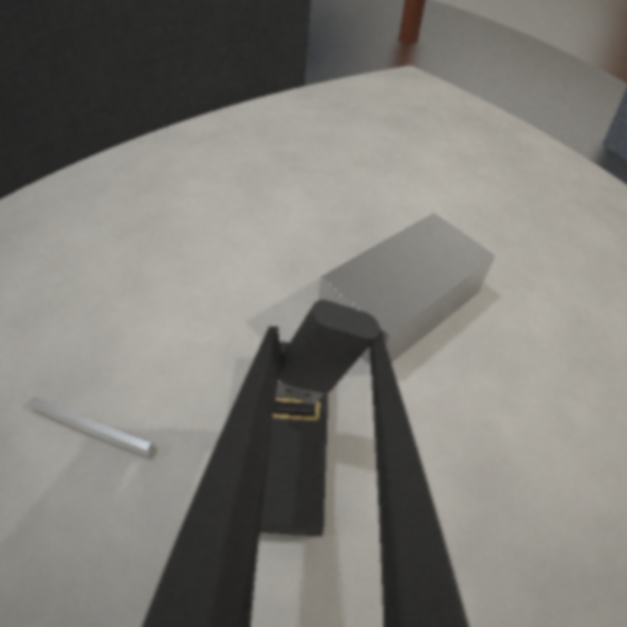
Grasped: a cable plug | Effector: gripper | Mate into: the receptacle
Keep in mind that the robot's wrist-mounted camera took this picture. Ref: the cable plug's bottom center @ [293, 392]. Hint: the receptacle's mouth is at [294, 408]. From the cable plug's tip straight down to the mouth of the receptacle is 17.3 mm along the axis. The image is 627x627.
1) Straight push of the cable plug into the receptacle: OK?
No. Tilt the cable plug's top 19° left, pivoting on its bottom. Move the cable plug 0.0005 m right and 0.0022 m farther from the camera. Then guide it straight in.

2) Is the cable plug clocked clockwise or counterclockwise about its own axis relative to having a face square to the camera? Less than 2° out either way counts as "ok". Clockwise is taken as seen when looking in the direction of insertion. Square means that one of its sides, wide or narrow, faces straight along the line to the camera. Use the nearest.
counterclockwise

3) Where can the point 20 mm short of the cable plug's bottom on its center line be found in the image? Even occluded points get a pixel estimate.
[313, 365]

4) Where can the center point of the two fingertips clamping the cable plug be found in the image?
[324, 339]

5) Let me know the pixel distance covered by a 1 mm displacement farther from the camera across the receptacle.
2.1

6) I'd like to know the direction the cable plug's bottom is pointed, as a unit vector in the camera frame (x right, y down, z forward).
[-0.42, 0.57, 0.70]

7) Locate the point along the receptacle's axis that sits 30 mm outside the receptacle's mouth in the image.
[295, 369]

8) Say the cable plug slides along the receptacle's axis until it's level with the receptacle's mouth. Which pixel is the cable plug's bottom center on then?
[293, 413]
